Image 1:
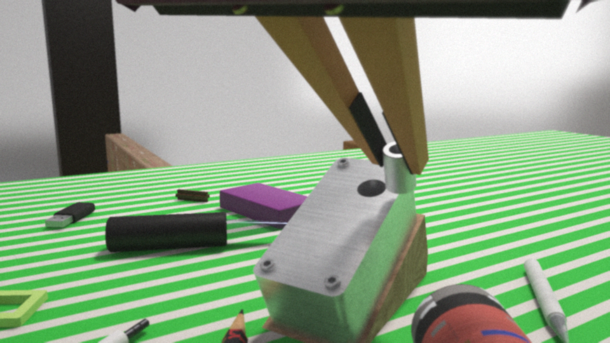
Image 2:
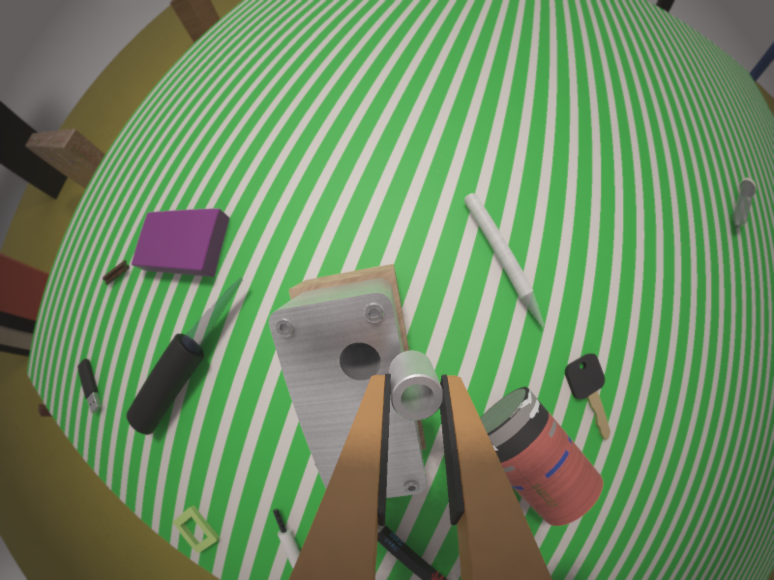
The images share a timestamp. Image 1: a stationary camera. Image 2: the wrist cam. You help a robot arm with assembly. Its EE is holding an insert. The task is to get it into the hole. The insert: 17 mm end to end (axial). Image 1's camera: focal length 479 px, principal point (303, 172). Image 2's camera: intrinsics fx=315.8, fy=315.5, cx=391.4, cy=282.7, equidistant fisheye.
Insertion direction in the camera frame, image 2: [0.00, -0.16, 0.99]
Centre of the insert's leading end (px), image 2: (411, 370)
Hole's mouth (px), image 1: (371, 188)
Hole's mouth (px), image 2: (360, 362)
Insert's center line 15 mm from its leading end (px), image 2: (416, 394)

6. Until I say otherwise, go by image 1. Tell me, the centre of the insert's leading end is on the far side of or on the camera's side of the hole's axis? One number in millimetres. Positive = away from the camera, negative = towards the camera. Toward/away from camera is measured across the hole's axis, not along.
-8.8

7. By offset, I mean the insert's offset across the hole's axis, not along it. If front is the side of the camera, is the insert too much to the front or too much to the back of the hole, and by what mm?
Too much to the front, 8.8 mm.
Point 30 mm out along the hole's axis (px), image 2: (347, 415)

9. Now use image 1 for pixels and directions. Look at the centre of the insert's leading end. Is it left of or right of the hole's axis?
Right

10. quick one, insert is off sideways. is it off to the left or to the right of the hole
to the right
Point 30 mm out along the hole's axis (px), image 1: (362, 128)
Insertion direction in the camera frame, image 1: [0.20, 0.81, 0.55]
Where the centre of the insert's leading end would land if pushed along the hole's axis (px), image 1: (402, 196)
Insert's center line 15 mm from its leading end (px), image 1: (398, 153)
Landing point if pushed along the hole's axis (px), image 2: (409, 362)
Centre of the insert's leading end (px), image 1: (400, 184)
